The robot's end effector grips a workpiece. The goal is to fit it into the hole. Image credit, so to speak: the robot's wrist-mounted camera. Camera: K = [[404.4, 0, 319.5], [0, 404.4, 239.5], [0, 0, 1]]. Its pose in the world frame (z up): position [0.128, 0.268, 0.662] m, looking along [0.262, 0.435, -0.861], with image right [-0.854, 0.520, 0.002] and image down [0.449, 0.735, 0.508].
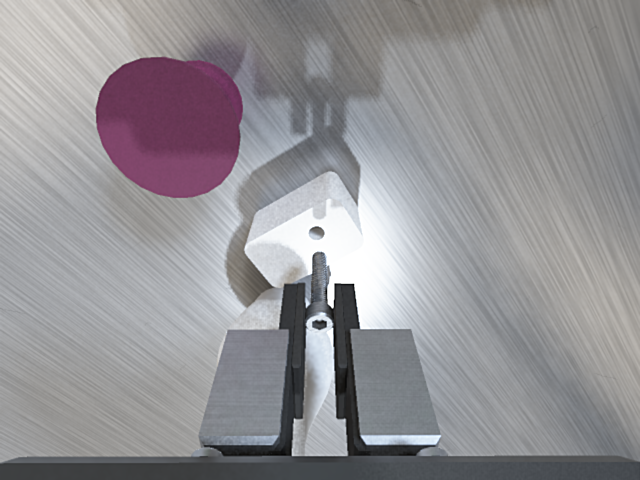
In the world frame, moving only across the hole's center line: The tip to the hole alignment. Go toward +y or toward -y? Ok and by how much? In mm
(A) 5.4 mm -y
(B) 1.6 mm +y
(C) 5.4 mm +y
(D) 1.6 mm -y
D
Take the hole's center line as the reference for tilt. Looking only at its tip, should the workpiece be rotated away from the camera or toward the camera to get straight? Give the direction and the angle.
Away from the camera, 5°
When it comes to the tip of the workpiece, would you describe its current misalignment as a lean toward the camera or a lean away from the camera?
Toward
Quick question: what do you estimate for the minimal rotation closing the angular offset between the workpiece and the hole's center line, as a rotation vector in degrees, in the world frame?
[4, -2, 0]
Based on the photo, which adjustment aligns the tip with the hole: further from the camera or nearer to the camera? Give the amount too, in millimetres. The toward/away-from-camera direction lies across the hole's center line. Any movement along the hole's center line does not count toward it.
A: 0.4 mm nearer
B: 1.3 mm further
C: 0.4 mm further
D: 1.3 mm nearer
D
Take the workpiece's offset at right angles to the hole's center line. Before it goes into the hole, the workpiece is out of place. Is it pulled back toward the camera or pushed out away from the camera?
Pushed out
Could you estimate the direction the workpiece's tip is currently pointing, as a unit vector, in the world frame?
[-0.04, -0.07, -1.00]
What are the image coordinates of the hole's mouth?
(316, 233)
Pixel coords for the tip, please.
(319, 256)
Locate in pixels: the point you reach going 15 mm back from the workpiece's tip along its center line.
(319, 288)
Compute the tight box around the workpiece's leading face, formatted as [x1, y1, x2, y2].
[311, 250, 326, 262]
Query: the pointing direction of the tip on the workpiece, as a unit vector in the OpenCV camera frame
[0.00, -0.58, 0.82]
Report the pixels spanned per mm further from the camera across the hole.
2.5
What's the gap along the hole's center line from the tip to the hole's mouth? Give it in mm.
12.7 mm
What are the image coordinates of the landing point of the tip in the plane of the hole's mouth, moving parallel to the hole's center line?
(319, 236)
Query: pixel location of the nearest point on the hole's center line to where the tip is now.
(316, 253)
